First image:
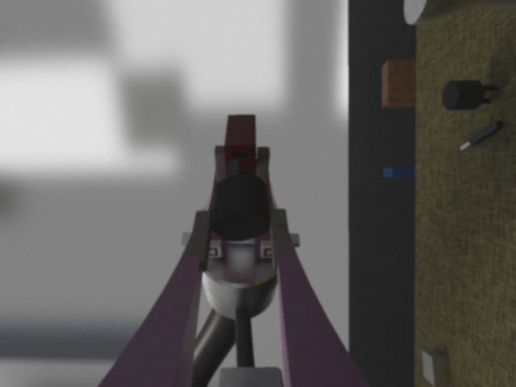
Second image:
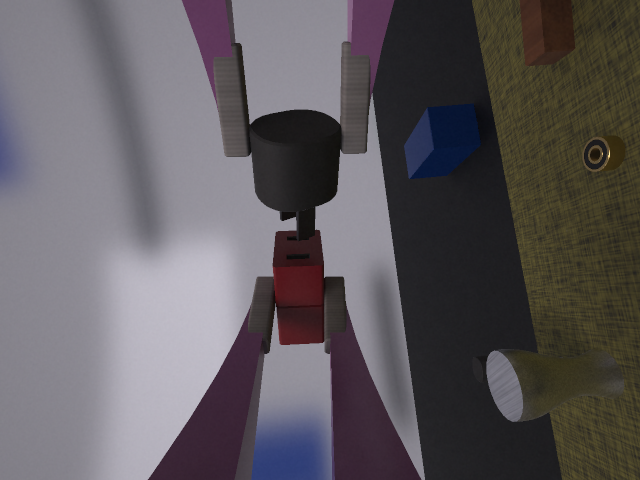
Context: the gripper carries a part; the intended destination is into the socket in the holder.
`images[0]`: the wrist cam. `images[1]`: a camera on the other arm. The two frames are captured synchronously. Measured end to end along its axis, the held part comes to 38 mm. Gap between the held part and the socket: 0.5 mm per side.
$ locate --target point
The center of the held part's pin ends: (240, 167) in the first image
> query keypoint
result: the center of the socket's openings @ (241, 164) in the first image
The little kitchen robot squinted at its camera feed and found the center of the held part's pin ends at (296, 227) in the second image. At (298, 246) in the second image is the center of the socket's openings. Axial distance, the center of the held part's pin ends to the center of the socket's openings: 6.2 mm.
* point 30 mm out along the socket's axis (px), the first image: (239, 201)
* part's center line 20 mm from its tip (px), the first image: (240, 197)
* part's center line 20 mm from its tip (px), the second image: (296, 178)
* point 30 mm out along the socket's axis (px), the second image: (294, 165)
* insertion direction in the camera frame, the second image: [0.01, 0.86, 0.50]
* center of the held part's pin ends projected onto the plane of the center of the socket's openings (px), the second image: (297, 243)
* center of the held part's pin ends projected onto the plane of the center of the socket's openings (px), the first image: (240, 160)
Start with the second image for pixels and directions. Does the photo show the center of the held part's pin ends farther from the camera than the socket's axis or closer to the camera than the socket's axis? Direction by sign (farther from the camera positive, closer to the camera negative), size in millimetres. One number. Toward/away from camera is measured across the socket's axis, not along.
2.7
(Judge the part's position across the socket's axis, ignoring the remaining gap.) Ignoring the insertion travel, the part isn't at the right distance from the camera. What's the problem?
It's too far from the camera.
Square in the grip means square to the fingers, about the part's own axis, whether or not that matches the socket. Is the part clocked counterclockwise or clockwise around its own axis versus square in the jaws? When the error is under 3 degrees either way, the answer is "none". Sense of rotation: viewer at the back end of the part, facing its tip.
counterclockwise
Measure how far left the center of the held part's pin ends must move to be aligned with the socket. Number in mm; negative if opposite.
-0.1
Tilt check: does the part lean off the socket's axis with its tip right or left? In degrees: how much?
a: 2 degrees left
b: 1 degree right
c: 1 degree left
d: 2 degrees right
a
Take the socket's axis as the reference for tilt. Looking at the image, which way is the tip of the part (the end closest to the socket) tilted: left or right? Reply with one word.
left
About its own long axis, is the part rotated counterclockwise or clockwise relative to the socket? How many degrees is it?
27 degrees counterclockwise
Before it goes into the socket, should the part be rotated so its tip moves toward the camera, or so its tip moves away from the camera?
It should be rotated so its tip moves toward the camera.
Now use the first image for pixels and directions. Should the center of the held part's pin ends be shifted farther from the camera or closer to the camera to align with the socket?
farther
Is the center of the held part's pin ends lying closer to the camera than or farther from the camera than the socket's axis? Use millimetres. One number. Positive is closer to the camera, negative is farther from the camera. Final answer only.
2.6
